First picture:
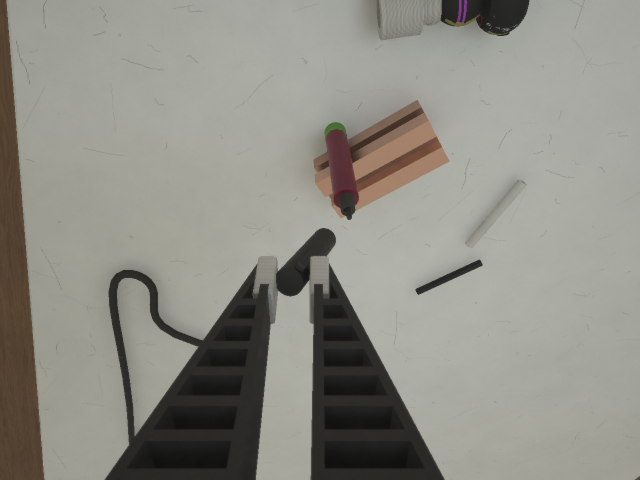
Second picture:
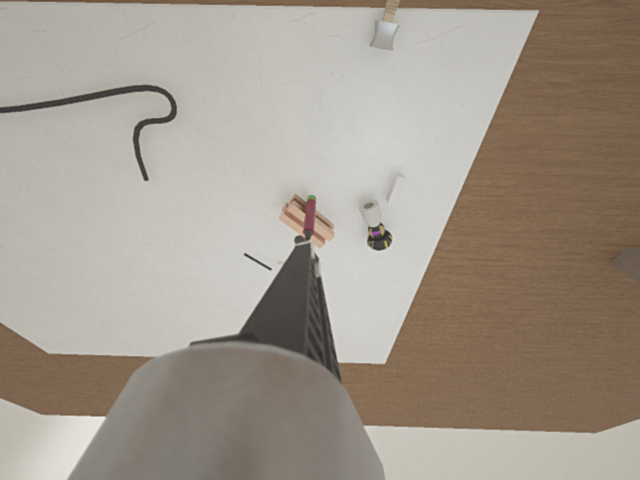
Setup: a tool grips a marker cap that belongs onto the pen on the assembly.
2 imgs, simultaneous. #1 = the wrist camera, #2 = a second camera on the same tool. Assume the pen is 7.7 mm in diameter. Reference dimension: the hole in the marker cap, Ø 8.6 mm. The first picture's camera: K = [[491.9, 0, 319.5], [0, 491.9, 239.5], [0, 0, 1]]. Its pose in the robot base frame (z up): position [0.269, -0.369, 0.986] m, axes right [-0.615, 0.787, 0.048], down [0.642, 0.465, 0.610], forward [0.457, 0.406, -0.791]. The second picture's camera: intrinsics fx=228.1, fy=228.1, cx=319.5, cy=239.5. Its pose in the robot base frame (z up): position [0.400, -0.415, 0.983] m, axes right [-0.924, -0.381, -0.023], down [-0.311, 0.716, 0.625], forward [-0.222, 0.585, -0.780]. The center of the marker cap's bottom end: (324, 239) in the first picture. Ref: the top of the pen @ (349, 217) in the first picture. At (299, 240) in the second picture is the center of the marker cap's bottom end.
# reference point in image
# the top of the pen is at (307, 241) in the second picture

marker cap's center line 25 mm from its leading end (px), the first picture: (310, 256)
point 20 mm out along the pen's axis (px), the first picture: (353, 244)
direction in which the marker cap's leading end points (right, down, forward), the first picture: [0.24, -0.28, 0.93]
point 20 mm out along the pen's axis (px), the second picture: (306, 254)
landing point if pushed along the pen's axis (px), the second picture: (300, 233)
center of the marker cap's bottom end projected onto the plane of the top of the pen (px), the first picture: (323, 225)
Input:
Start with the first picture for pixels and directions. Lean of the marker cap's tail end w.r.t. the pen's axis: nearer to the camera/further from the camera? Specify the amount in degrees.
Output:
nearer, 23°
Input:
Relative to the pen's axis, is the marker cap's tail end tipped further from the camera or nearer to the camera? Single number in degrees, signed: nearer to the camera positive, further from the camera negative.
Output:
23
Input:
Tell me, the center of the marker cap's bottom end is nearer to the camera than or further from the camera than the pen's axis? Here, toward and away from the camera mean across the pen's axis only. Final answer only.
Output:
further
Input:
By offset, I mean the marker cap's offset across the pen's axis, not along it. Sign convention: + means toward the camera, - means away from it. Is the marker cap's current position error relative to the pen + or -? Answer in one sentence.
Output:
The error is -.
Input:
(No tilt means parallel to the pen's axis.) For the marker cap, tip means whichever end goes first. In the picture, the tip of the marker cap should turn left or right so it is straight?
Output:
left
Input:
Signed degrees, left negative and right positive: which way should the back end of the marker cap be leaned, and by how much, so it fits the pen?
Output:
+14°
